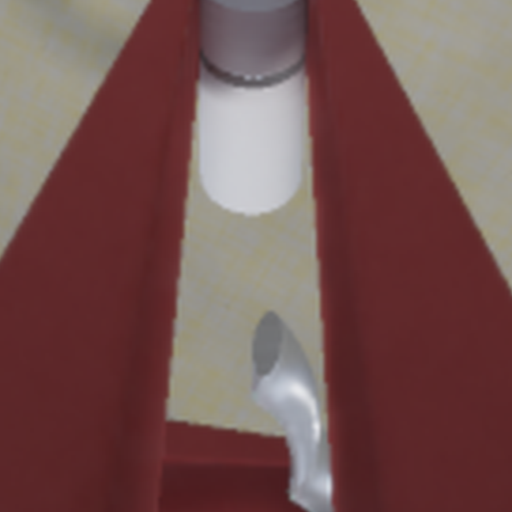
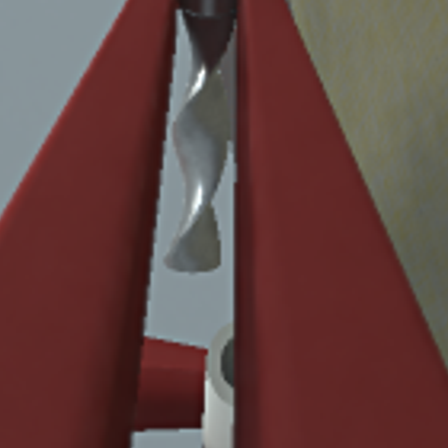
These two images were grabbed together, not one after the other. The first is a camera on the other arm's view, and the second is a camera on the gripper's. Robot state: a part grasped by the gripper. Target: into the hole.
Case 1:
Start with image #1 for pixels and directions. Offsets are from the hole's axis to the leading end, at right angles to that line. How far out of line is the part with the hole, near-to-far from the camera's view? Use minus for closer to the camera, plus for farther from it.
-9.2 mm
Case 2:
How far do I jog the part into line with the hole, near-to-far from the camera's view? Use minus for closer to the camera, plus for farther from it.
+9.2 mm
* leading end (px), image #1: (267, 342)
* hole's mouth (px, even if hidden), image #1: (251, 170)
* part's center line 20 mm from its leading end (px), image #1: (303, 441)
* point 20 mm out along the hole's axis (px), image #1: (249, 281)
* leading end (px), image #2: (192, 262)
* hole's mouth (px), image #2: (248, 362)
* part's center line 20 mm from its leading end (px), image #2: (199, 138)
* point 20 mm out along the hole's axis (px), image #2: (255, 279)
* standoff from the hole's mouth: 18.7 mm
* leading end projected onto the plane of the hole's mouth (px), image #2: (189, 339)
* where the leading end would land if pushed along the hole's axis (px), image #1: (270, 235)
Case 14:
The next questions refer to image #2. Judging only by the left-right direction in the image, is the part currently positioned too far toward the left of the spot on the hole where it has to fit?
Yes
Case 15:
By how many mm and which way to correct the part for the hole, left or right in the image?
9.2 mm right
